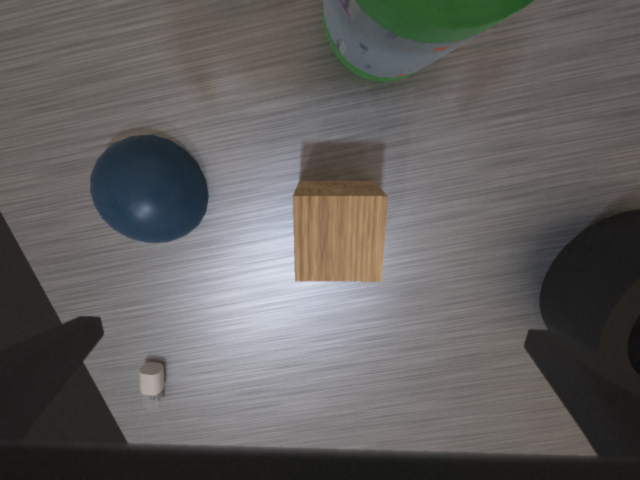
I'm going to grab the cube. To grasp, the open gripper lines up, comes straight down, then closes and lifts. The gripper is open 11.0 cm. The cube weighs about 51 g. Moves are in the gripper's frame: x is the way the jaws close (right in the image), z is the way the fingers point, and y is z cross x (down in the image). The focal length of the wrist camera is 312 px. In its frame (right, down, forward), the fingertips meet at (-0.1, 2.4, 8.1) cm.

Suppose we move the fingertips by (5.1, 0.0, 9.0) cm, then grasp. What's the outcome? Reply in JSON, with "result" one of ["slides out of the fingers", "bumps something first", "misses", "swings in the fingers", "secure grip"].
{"result": "bumps something first"}

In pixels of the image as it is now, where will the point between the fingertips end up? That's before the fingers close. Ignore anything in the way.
(414, 230)

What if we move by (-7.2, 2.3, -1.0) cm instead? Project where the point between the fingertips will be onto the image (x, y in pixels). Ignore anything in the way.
(26, 424)

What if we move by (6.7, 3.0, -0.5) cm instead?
(553, 442)

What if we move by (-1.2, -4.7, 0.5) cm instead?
(268, 138)

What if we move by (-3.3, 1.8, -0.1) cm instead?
(193, 384)

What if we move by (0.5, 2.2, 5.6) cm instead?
(327, 295)

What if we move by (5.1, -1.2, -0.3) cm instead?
(530, 304)

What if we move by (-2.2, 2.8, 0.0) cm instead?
(236, 410)

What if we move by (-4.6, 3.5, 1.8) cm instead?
(183, 379)
